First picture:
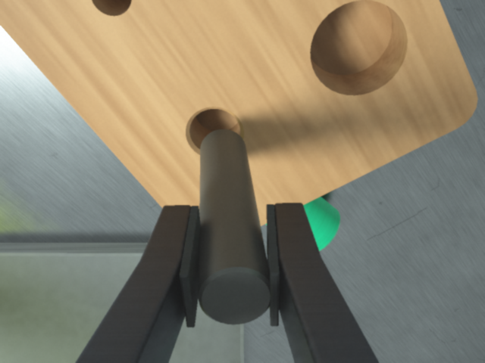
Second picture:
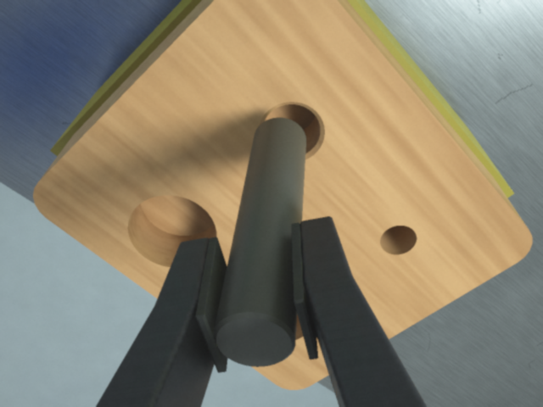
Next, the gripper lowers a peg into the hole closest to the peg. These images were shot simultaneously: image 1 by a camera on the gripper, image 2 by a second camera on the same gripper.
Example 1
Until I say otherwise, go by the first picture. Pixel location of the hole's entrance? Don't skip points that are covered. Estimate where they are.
[214, 133]
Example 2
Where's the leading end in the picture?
[223, 149]
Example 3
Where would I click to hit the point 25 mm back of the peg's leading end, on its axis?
[226, 186]
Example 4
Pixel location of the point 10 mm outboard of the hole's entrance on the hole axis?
[212, 147]
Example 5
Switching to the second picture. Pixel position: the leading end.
[280, 139]
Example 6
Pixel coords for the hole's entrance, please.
[291, 133]
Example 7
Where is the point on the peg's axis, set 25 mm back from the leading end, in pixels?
[273, 191]
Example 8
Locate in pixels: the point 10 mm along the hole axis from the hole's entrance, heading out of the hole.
[292, 148]
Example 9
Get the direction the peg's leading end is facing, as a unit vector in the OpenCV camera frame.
[0.08, -0.60, 0.80]
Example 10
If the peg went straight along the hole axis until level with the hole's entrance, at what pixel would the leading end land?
[279, 129]
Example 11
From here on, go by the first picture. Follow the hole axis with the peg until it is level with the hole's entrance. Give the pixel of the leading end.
[224, 139]
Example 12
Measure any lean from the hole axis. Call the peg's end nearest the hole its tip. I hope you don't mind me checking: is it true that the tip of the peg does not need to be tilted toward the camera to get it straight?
No
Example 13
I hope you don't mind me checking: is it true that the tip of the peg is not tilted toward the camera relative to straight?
Yes
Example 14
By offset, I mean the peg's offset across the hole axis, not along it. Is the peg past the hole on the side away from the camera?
Yes
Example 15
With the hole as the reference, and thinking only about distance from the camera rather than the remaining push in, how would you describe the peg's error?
Further from the camera than the target
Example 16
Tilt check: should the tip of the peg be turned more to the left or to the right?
right
